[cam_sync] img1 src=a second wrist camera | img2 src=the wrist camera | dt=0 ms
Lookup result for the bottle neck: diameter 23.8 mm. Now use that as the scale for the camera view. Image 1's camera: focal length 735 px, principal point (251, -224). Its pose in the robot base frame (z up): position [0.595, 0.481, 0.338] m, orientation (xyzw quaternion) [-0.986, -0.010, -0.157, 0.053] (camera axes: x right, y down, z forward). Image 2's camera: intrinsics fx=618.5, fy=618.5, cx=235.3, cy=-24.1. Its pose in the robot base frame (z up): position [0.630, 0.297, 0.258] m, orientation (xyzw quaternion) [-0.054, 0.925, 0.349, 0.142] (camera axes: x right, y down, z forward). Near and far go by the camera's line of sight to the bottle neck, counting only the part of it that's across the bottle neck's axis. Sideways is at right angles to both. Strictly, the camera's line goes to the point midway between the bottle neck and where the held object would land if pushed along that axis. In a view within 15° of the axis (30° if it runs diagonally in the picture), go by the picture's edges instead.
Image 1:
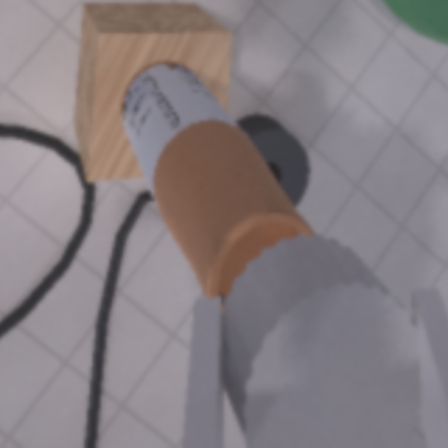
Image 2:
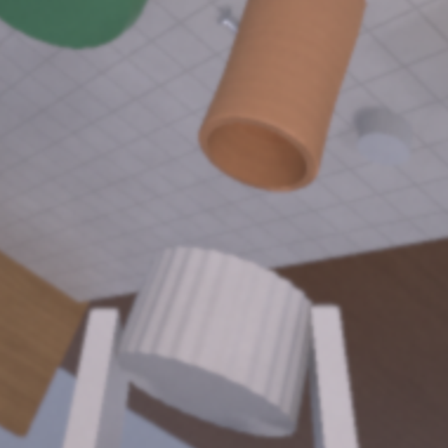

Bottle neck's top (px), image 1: (267, 276)
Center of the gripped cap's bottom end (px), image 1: (299, 328)
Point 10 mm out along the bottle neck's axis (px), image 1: (285, 306)
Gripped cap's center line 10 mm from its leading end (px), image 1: (324, 367)
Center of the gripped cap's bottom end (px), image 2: (231, 292)
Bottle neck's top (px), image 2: (256, 156)
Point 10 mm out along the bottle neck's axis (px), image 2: (240, 203)
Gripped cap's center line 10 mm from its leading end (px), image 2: (212, 357)
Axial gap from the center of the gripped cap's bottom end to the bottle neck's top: 23 mm
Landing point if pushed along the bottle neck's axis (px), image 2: (268, 172)
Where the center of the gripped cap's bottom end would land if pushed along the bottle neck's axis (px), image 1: (255, 255)
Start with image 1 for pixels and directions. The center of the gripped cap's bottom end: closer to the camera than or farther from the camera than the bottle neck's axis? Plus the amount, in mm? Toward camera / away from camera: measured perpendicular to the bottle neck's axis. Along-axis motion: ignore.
5 mm closer
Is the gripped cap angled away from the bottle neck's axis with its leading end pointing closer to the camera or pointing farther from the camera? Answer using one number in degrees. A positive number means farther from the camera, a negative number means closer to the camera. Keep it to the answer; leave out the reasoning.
1
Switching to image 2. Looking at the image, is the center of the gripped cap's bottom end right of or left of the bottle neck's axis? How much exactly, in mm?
3 mm right
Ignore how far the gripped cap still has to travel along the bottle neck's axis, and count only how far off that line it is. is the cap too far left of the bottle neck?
no
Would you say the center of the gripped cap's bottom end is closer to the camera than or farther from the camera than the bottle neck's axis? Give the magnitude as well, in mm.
4 mm farther
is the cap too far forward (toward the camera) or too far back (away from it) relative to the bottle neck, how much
too far back, 4 mm
